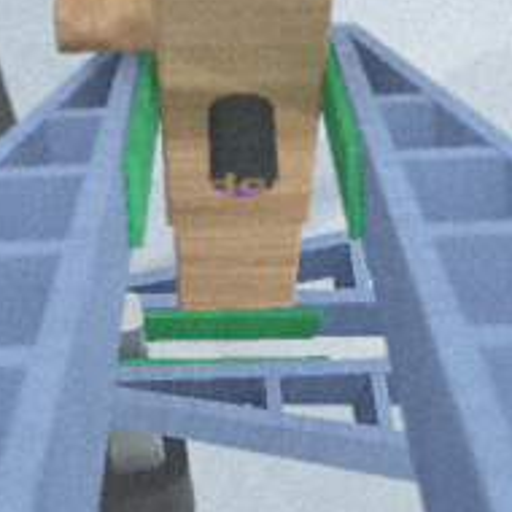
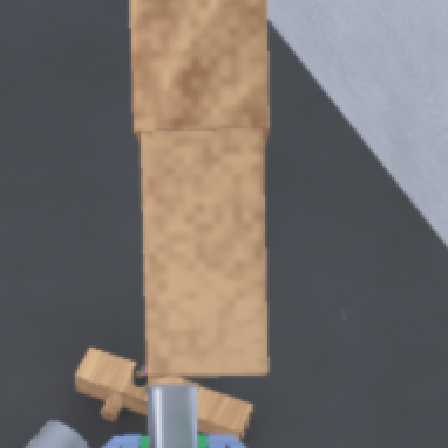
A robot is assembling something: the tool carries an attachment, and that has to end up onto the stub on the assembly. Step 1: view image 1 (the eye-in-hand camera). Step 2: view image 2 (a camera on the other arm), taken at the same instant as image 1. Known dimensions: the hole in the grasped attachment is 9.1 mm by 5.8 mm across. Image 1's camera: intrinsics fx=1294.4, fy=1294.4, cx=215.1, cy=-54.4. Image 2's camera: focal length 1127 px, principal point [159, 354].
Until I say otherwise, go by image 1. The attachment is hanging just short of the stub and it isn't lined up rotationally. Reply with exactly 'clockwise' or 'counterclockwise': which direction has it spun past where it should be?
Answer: clockwise

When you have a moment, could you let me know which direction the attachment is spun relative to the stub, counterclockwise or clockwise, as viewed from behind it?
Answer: Clockwise

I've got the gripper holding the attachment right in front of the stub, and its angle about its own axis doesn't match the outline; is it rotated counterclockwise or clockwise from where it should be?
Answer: It's rotated 9° clockwise from where it should be.

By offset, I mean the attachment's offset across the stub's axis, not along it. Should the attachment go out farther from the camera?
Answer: No

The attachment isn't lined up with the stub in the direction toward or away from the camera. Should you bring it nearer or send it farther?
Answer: Nearer

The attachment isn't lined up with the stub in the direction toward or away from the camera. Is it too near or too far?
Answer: Too far

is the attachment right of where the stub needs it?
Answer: yes
